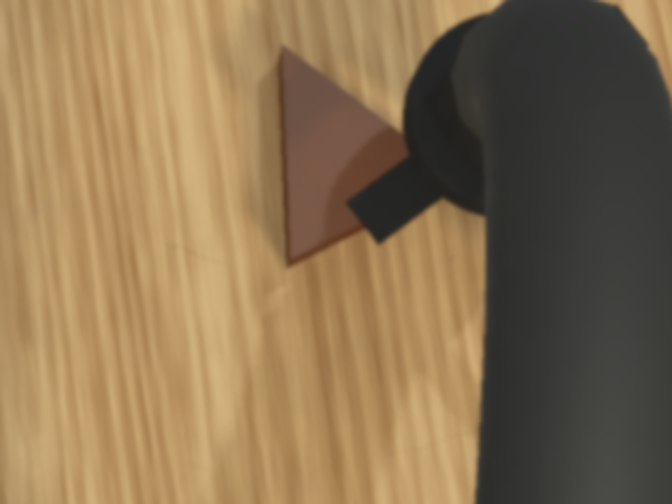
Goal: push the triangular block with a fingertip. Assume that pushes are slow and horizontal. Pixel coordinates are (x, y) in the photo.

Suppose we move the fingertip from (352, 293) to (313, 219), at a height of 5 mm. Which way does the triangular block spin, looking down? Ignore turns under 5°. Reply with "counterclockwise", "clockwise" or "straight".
clockwise
